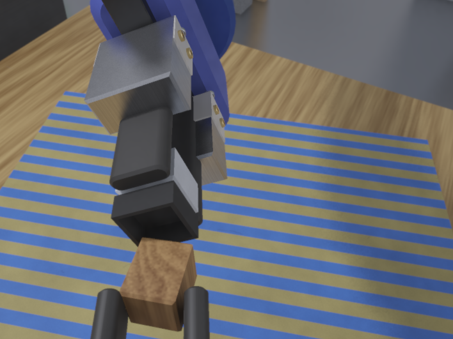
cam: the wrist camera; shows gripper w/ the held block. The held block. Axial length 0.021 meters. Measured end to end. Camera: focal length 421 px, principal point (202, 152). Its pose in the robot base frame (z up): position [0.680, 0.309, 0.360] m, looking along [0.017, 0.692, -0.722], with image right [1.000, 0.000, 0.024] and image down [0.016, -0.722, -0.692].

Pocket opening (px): (156, 228)
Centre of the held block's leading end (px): (171, 254)
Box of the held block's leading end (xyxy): [146, 237, 194, 271]
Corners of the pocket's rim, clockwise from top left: (117, 219), (170, 206), (192, 236), (143, 248)
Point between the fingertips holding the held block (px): (155, 301)
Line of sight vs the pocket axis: 56°
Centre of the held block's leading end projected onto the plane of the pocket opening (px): (171, 247)
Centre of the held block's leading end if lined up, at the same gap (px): (155, 235)
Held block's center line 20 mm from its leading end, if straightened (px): (168, 316)
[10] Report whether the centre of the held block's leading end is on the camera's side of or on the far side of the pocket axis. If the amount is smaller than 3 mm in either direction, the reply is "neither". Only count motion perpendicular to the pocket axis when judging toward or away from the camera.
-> Far side
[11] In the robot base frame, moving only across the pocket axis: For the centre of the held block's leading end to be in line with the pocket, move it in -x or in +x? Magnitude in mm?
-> -x, 4 mm
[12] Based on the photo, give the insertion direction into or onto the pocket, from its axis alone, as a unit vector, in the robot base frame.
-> [-0.02, 1.00, -0.01]
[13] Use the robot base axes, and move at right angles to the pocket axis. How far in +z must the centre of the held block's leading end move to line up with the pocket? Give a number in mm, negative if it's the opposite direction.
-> 11
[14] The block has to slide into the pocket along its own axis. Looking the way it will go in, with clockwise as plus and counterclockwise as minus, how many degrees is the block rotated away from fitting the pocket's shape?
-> +16°
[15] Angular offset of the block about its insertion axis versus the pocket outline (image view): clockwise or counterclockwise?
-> clockwise
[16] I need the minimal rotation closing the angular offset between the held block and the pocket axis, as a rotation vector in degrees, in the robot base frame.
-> [4, 0, 15]
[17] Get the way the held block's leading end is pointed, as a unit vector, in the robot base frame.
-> [0.23, 0.97, -0.08]
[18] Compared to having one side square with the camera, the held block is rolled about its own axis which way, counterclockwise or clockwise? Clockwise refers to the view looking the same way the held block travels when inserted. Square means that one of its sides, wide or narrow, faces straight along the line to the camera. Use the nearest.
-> Counterclockwise
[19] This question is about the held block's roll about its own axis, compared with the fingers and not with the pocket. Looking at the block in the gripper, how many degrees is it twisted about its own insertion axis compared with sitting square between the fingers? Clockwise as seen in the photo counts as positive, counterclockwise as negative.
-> -3°
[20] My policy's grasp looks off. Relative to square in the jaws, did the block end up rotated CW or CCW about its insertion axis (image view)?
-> CCW
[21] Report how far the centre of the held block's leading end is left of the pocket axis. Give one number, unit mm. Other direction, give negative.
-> -5
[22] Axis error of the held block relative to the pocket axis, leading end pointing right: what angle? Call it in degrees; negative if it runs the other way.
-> 15
